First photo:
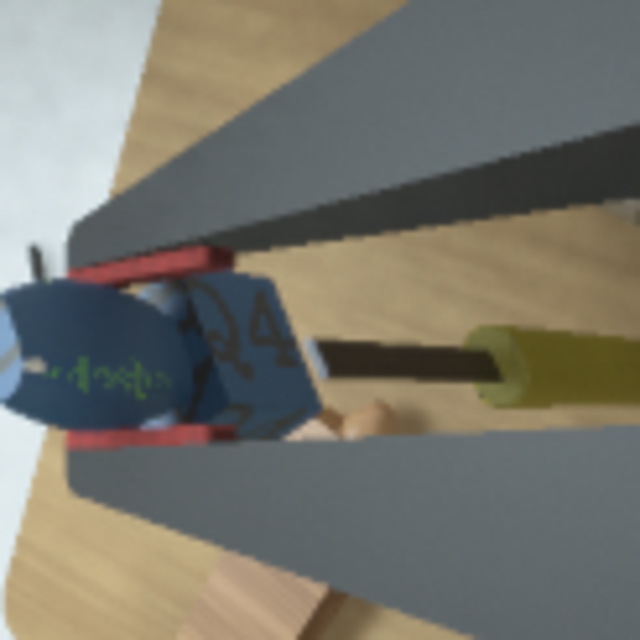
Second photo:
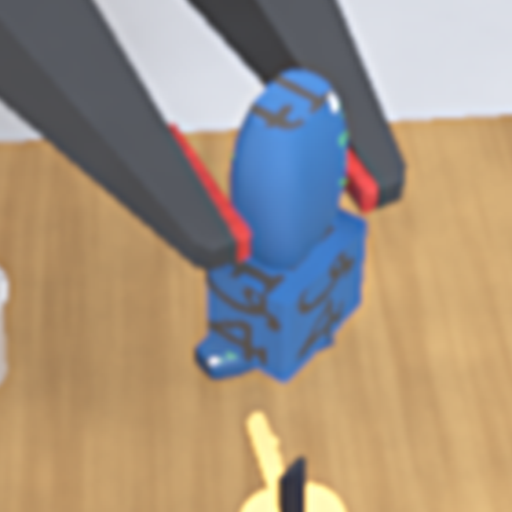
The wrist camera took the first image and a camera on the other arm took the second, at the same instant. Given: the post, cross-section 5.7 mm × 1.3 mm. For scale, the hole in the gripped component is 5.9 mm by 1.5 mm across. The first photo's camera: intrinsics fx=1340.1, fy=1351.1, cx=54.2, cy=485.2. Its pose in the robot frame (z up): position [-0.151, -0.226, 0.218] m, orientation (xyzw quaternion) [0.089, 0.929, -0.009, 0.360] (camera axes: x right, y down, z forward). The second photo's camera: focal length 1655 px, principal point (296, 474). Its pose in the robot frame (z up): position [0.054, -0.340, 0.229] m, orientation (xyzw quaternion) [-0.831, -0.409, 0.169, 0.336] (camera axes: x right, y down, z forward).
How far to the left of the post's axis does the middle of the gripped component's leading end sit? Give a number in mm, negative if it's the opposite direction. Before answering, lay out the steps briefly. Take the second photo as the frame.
Leading end at (285, 321), post at (291, 469)
Gap along the axis ≈ 20.4 mm
Pushed straight on, it lands at (286, 438)
Its miss has a component of 4.1 px to the left
Scale that way ≈ 7.58 px/mm
Offset = 4.1 / 7.58 = 0.5 mm
Answer: +0.5
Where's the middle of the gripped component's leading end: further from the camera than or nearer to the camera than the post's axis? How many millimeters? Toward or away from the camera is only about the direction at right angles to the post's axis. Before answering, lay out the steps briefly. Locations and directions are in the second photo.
The second photo: leading end at (285, 321), post at (291, 469)
The first photo: leading end at (259, 370), post at (315, 358)
Let g be the gap along the axis, d the offset away from the second photo's camera, and s the offset to the right in the second photo
s ≈ -0.5 mm
In the second photo it looks 18.3 mm out along the axis: 0.7 g + 0.71 d = 18.3
In the first photo it looks 5.9 mm out along the axis: 0.52 g - 0.8 d + 0.31 s = 5.9
Solving: g = 20.4 mm, d = 5.7 mm
Answer: 5.7 mm further
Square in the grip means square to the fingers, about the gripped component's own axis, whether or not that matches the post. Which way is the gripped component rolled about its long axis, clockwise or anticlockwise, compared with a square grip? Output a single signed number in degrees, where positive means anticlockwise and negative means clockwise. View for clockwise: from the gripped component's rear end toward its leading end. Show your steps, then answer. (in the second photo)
Across its leading end, its midline runs from (245, 298) to (325, 344)
Square in the fingers, that would run from (262, 288) to (308, 355)
So it's rolled about 26° anticlockwise
Answer: +26
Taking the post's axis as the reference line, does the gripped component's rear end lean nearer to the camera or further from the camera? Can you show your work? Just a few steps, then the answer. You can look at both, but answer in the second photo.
If it were straight, the gripped component would be seen about 50° from end-on
It's seen about 41° from end-on
Its rear end leans 50 - 41 = 9° nearer to the camera, so its leading end points further from the camera
Answer: nearer
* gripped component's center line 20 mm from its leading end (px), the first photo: (123, 359)
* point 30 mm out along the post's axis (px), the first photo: (167, 352)
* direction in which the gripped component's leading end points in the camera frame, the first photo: [0.77, 0.00, 0.63]
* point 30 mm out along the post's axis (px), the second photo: (289, 290)
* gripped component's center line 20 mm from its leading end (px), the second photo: (287, 206)
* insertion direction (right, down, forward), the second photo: [0.01, 0.70, 0.72]
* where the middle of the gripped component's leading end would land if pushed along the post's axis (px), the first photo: (354, 373)
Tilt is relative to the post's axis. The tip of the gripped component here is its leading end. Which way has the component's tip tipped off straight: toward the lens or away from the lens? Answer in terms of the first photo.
Toward the lens, by 9°.
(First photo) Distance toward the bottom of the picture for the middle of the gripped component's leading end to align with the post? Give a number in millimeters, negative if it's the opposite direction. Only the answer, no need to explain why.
-1.6
